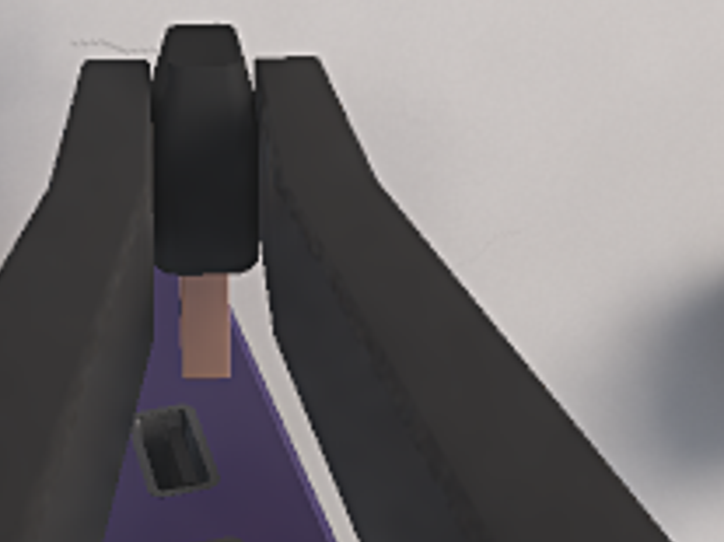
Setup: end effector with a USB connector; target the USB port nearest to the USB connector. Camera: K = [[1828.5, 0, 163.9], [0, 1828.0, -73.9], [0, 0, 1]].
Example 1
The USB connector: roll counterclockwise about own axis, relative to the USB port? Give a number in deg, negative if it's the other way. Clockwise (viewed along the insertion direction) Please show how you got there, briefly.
Across its tip, its midline runs from x=180, y=348 to x=226, y=348
Matched to the USB port, that would run from x=181, y=350 to x=226, y=346
So it's rolled about 10° clockwise
Final answer: -10
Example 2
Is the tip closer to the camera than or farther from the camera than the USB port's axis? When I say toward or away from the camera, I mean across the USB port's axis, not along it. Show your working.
Tip at x=203, y=348, USB port at x=172, y=449
Gap along the axis ≈ 8.5 mm
Pushed straight in, it lands at x=210, y=422
Its miss has a component of 22.5 px farther from the camera
Scale that way ≈ 5.93 px/mm
Offset = 22.5 / 5.93 = 3.8 mm
Final answer: Farther
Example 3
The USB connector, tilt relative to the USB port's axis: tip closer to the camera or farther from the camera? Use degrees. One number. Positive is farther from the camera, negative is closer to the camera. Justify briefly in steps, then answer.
If it were straight, the USB connector would be seen about 58° from end-on
It's seen about 61° from end-on
Its rear end leans 61 - 58 = 3° farther from the camera, so its tip points closer to the camera
Final answer: -3
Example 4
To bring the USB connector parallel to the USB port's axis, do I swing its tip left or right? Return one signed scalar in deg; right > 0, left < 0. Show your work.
Tip at x=203, y=348
30 mm back along its center line: x=202, y=61
If it were straight, that would be at x=178, y=68
The difference has a component of 25.2 px right
At about 10.71 px/mm, that's 25.2 / 10.71 = 2.4 mm
Its rear end leans asin(2.4 / 30) = 5° that way, so its tip points left
Final answer: 5
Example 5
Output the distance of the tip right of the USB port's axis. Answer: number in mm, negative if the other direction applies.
4.0
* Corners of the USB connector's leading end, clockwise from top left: x=179, y=319, x=223, y=318, x=229, y=379, x=182, y=380
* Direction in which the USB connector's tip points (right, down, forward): [0.01, 0.96, 0.28]
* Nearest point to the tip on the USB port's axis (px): x=164, y=373
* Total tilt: 5 degrees
